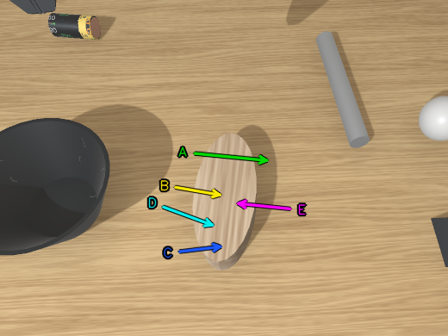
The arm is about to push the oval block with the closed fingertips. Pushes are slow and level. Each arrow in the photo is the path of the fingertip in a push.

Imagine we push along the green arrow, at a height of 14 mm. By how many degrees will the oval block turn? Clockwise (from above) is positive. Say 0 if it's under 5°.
41
